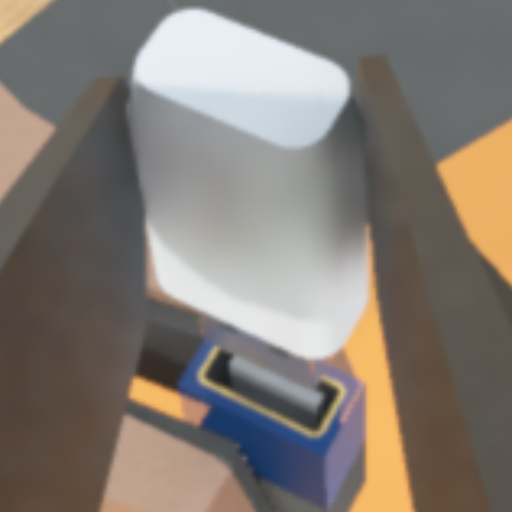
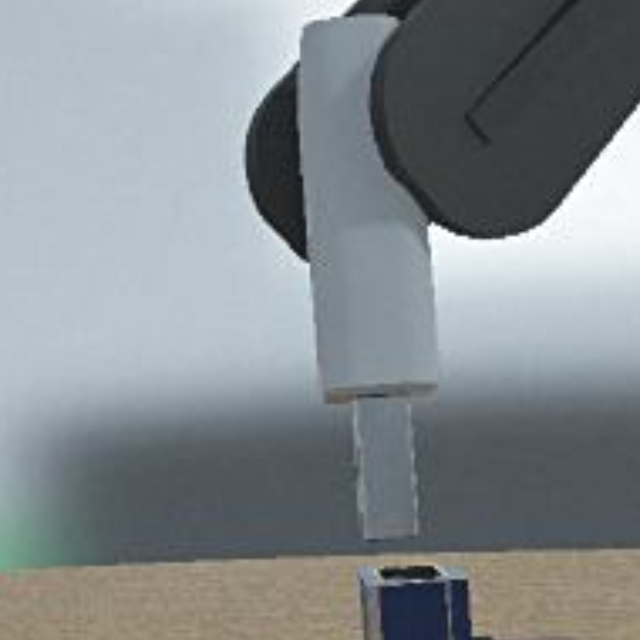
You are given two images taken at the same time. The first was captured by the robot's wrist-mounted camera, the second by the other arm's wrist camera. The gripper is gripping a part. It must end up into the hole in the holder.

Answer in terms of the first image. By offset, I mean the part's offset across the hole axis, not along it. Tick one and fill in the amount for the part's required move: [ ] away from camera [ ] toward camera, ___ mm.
Toward camera, 2 mm
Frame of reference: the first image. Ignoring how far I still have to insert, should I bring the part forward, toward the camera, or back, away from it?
I should bring it forward.
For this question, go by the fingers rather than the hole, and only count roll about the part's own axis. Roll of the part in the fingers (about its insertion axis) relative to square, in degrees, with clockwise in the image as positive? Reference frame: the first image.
32°
